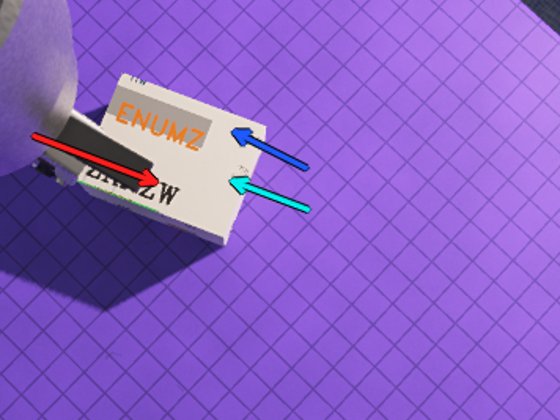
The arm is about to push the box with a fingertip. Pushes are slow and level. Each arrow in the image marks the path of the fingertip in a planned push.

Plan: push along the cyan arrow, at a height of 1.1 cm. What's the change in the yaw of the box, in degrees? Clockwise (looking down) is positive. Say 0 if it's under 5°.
0
